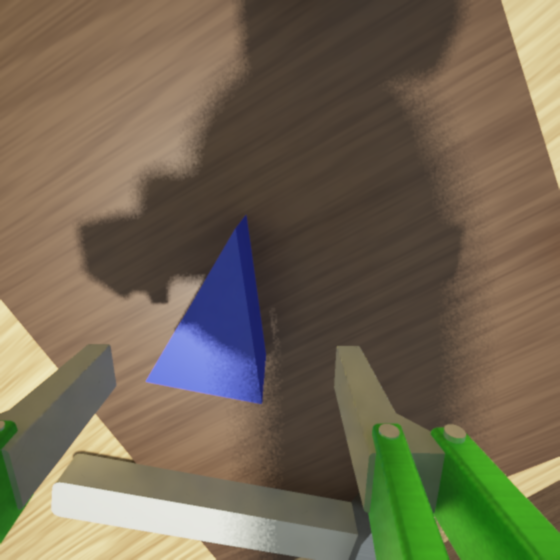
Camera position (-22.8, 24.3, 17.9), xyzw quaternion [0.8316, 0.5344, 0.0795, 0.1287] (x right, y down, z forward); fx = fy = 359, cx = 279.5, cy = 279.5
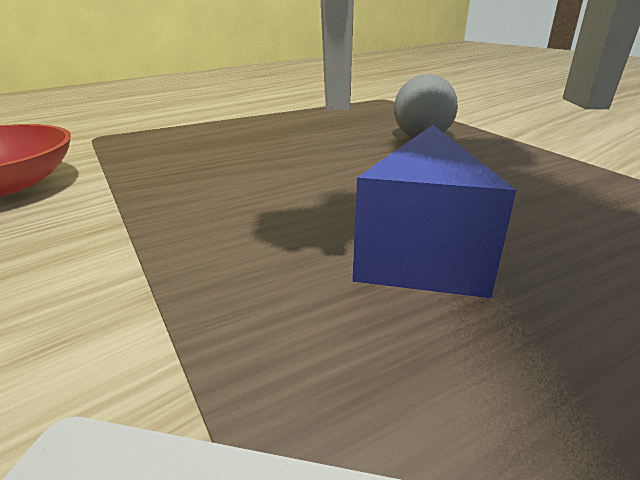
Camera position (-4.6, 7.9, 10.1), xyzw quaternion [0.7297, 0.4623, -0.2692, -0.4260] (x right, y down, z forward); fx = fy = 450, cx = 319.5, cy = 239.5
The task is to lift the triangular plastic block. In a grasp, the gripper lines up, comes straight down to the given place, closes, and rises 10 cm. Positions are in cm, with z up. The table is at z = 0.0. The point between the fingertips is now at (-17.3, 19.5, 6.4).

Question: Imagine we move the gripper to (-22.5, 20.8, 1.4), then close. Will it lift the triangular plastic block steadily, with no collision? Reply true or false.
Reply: true

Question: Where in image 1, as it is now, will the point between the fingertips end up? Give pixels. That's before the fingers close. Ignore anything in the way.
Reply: (213, 207)

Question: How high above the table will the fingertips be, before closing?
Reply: 1.4 cm

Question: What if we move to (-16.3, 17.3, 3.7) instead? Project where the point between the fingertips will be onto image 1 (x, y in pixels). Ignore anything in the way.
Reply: (199, 373)

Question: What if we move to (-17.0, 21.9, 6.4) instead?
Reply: (286, 351)

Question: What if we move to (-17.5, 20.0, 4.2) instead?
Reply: (239, 331)
